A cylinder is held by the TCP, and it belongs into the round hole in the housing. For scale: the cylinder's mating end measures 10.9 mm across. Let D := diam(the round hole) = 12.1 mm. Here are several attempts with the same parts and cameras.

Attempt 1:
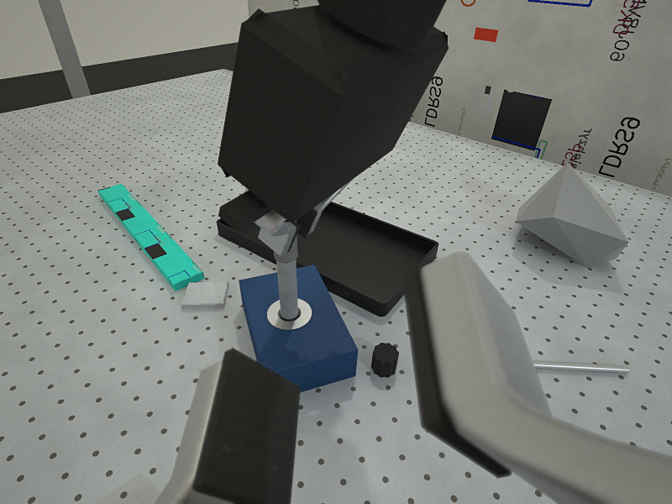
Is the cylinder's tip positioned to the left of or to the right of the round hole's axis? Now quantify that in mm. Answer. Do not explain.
0 mm
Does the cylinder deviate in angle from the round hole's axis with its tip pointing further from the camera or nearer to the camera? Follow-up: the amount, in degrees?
0 degrees
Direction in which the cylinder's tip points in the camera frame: [-0.02, 0.80, 0.60]

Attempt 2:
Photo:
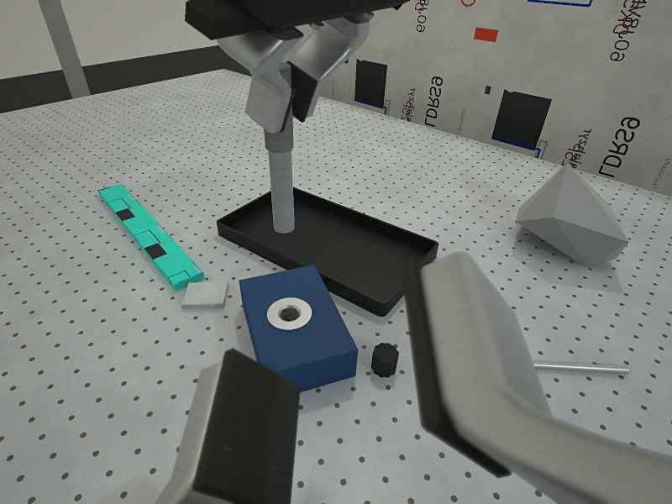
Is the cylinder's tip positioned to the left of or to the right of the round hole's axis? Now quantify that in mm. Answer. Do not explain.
0 mm
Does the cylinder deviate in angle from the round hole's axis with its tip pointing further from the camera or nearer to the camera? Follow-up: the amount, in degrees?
0 degrees
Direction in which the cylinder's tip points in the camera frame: [-0.02, 0.80, 0.60]

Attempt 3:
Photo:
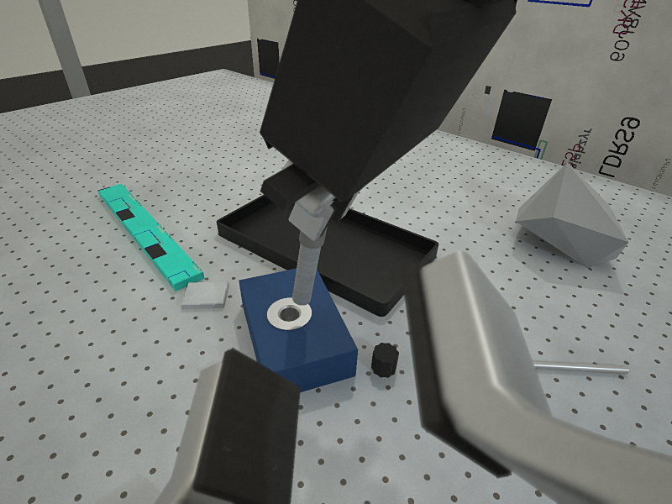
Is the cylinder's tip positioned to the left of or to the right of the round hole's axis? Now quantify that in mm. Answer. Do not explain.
Right, 8 mm
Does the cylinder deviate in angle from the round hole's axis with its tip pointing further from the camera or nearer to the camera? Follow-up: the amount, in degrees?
Further, 5 degrees
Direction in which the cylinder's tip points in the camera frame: [-0.17, 0.74, 0.65]

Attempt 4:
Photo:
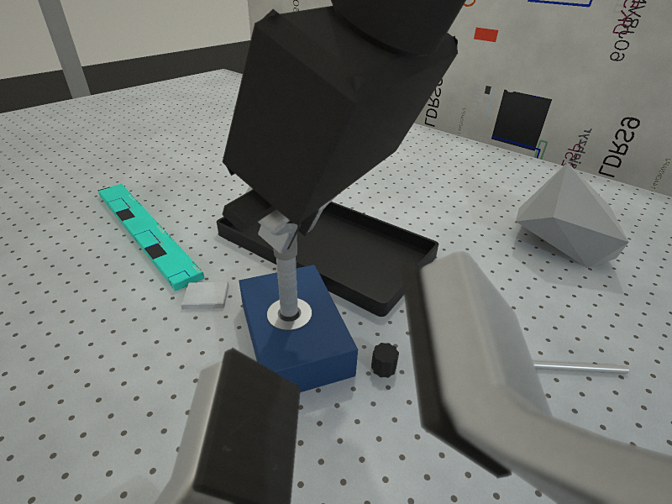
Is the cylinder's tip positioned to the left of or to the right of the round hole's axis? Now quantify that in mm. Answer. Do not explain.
0 mm
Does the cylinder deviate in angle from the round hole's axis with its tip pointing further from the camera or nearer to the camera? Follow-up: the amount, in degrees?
0 degrees
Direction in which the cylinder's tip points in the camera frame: [-0.02, 0.80, 0.60]

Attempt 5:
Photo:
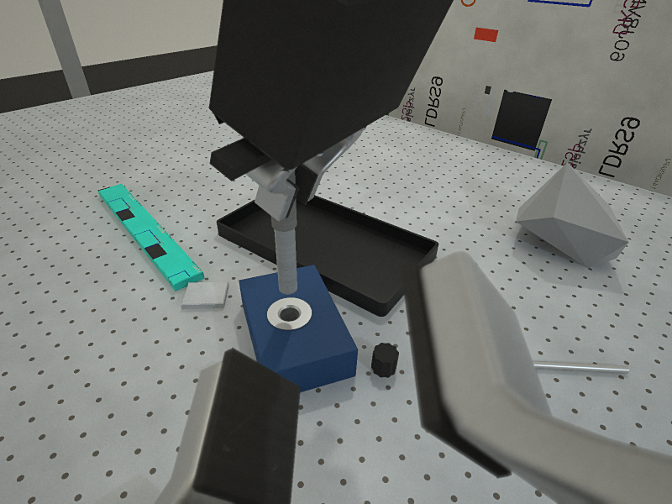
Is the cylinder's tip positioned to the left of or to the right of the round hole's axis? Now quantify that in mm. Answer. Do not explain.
0 mm
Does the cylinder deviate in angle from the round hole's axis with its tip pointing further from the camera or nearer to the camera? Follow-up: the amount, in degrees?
0 degrees
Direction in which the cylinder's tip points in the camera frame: [-0.02, 0.80, 0.60]

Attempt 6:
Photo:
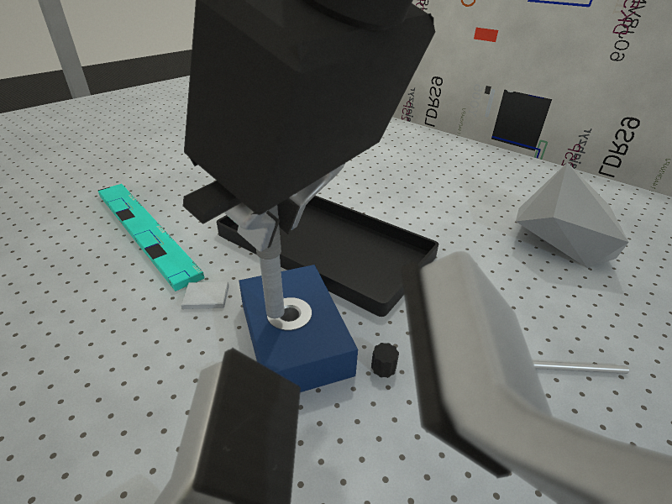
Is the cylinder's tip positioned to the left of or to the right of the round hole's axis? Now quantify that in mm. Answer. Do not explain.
Left, 8 mm
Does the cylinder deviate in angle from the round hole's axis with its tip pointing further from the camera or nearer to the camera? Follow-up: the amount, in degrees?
Nearer, 1 degree
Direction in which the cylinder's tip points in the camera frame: [-0.01, 0.80, 0.60]

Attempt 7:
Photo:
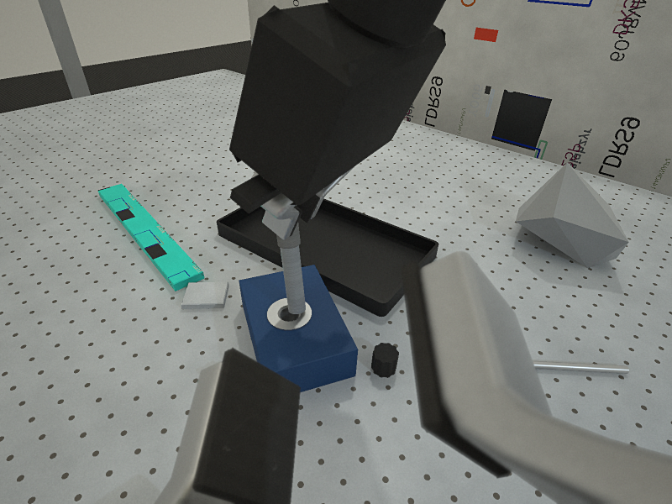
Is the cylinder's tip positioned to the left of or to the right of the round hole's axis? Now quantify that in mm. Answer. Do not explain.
Right, 5 mm
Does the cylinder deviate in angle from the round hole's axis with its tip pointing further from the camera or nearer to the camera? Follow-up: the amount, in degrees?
Nearer, 13 degrees
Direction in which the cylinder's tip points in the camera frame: [0.07, 0.91, 0.42]

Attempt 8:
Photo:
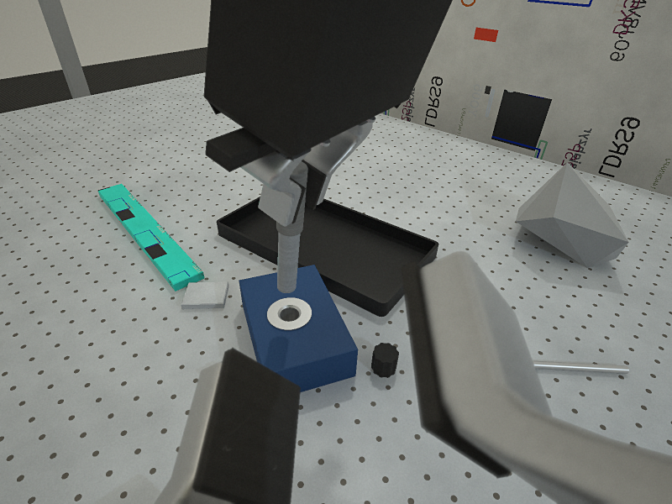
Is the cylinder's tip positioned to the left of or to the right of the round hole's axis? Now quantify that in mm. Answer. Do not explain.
Left, 1 mm
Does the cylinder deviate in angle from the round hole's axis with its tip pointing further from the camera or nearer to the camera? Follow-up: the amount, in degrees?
Further, 8 degrees
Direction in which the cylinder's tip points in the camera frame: [-0.11, 0.70, 0.70]
